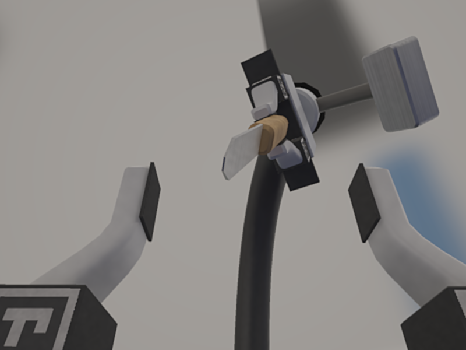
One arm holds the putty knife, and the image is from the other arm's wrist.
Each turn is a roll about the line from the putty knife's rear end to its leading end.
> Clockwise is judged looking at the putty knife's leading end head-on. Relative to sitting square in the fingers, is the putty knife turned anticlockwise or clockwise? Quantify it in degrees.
31.8° clockwise

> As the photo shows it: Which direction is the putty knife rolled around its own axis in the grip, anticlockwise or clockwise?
clockwise

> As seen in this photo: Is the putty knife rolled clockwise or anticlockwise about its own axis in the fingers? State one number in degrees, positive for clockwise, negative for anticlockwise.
31.8

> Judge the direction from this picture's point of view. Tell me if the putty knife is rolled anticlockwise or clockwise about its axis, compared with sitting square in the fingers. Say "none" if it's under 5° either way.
clockwise
